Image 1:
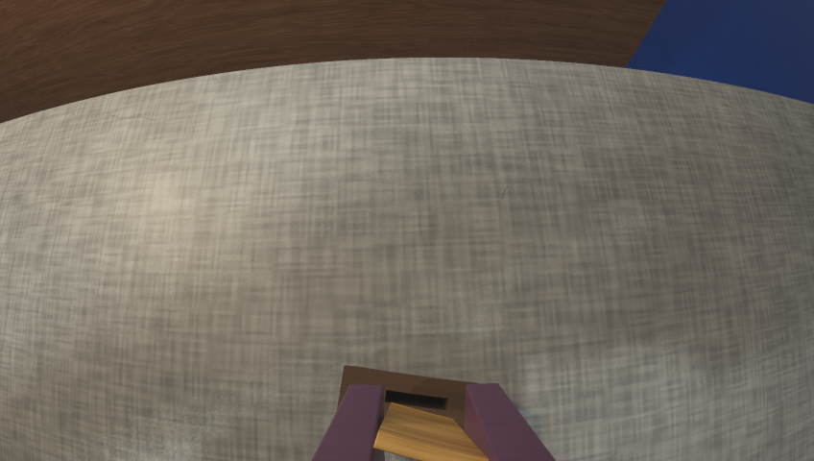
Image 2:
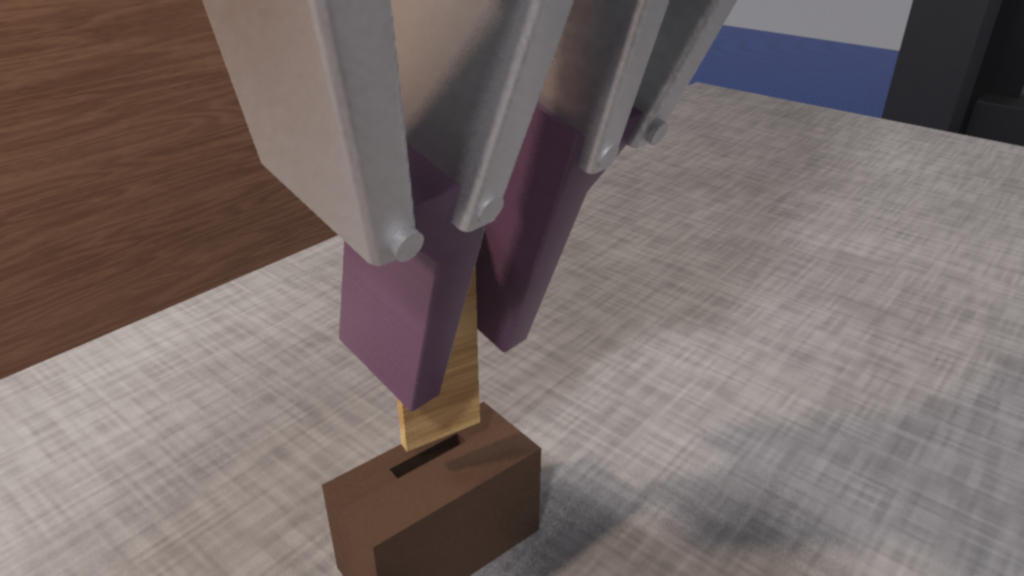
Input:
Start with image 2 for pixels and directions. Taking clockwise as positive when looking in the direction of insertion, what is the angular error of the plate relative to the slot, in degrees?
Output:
7.7°
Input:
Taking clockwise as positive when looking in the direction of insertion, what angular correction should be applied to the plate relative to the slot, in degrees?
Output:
-7.7°
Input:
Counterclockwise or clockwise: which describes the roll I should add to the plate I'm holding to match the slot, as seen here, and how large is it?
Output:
Counterclockwise, 7.7°.
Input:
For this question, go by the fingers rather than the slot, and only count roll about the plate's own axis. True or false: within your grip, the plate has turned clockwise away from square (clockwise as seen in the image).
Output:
True
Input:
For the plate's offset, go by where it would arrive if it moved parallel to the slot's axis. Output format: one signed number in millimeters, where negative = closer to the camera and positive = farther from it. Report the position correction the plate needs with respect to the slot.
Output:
2
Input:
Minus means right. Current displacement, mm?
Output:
-3 mm
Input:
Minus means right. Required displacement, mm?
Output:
3 mm
